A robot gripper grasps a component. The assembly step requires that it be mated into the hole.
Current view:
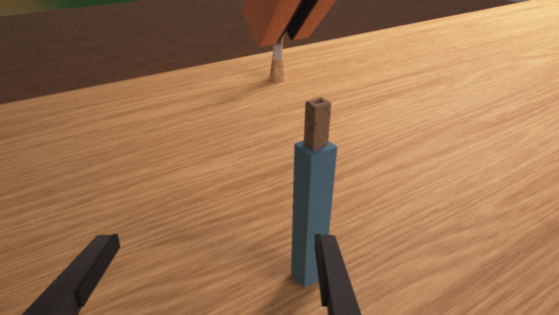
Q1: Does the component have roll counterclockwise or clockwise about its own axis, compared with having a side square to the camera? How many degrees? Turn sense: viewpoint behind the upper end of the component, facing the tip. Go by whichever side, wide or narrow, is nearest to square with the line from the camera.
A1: Unclear from this view: somewhere between 20° clockwise and 39° counterclockwise. A closer look or another angle would help.
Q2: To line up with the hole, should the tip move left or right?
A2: right
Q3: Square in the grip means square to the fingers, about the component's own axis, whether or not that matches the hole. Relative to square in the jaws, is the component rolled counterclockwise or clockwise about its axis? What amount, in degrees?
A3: Can't tell exactly from this view: somewhere between 57° clockwise and 2° counterclockwise. I'd look again from closer, or from another side.
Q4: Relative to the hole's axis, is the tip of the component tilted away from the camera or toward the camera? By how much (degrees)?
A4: Unclear from this view: probably between 4° toward and 25° away. A closer look or another angle would help.
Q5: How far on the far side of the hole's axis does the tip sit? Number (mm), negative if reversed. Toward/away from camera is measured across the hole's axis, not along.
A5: +26
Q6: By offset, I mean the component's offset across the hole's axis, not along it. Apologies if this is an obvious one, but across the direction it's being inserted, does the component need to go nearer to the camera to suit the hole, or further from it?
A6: nearer
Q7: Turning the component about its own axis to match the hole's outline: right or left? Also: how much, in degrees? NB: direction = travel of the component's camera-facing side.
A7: Can't tell exactly from this view: probably between 4° left and 55° right. I'd look again from closer, or from another side.
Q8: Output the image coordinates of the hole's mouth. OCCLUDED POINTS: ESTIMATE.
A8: (318, 101)
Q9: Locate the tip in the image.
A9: (277, 59)
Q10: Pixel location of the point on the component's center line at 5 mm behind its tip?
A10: (277, 49)
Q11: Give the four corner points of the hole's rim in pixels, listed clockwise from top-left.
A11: (312, 101), (320, 99), (324, 101), (316, 103)
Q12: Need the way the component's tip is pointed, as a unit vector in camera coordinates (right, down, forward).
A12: [-0.01, 0.83, 0.56]
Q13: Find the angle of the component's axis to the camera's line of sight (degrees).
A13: 70°
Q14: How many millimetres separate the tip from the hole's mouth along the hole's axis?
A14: 9 mm
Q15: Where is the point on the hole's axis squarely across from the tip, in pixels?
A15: (319, 82)
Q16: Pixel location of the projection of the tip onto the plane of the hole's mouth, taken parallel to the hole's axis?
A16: (277, 77)
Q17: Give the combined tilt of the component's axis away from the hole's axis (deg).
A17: 1°
